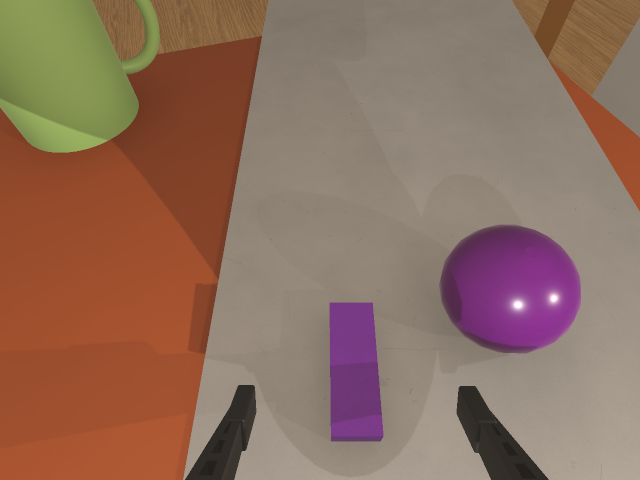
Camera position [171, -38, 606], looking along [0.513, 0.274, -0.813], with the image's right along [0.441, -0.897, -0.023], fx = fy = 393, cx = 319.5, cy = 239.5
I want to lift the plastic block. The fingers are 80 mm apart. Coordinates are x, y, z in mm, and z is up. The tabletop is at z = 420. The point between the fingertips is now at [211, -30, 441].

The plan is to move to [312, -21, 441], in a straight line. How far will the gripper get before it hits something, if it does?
About 21 mm

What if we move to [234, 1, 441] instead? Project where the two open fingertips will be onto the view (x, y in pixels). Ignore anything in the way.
[224, 320] and [402, 320]

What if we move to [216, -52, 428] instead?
[310, 419] and [504, 420]
